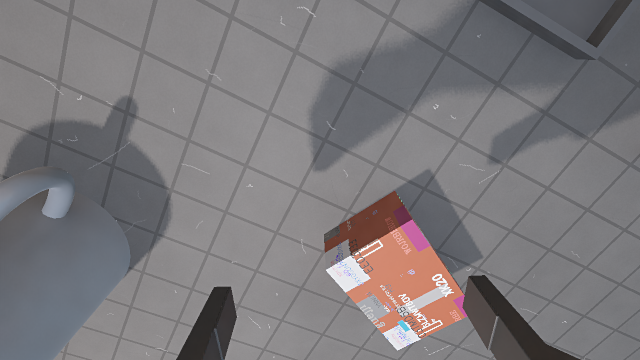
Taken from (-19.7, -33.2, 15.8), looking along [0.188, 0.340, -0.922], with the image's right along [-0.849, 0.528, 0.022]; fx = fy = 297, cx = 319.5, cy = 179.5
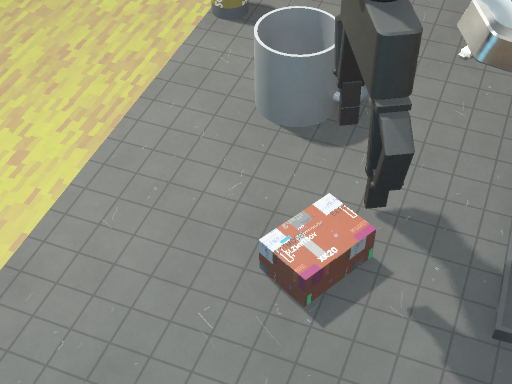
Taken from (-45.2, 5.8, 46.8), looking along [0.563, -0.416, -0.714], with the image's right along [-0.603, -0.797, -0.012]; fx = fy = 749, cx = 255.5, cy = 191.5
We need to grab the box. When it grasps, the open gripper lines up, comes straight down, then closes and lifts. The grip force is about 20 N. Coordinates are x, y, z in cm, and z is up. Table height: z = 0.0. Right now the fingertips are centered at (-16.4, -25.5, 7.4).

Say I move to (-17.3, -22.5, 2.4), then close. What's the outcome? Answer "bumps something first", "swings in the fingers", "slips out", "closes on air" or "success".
success
